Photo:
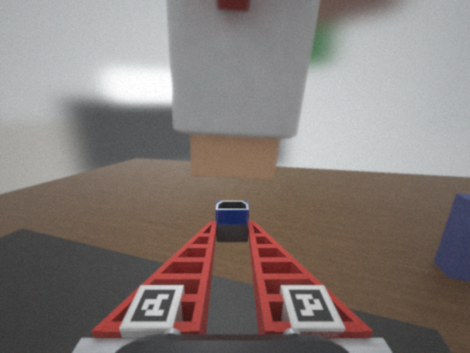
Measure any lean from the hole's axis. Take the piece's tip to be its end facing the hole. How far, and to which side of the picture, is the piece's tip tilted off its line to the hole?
3° to the left

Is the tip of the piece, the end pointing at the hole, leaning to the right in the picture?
No

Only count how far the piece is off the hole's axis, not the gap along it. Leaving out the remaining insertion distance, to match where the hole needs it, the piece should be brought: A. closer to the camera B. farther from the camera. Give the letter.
B

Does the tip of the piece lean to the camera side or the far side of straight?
It leans to the far side, by 5°.

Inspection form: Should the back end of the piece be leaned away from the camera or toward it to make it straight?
The back end should be leaned 5° away from the camera.
